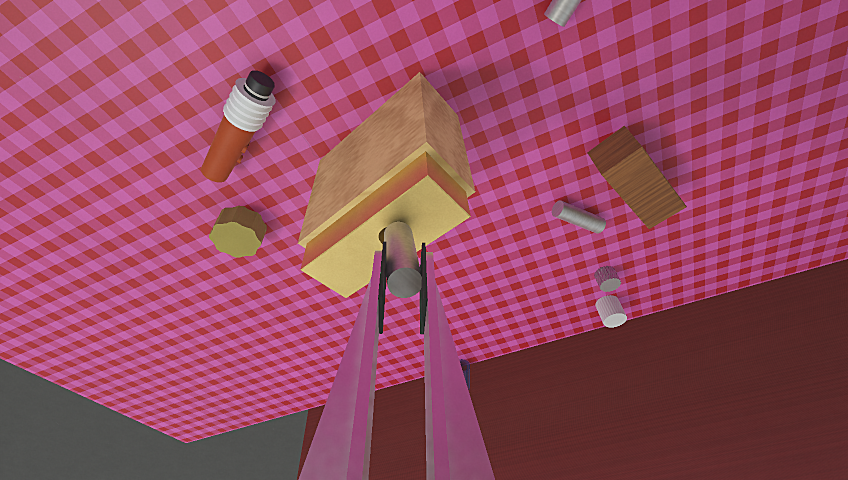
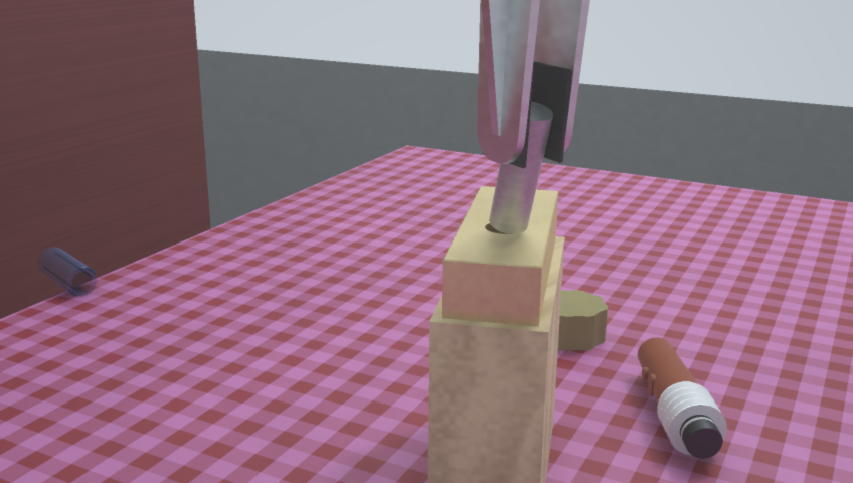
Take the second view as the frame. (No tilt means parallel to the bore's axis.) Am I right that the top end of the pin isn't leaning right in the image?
No
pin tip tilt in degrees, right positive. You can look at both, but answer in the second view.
-8
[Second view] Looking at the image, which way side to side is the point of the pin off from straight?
Left
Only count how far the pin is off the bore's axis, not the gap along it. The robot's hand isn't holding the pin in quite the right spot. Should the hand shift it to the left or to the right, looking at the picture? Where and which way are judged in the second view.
It should shift it to the left.
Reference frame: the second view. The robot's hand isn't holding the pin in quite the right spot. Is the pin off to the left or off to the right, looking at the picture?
It's off to the right.
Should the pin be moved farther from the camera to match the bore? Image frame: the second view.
Yes
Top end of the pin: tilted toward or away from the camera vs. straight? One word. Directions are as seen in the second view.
toward
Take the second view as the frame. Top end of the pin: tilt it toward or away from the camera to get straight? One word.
away
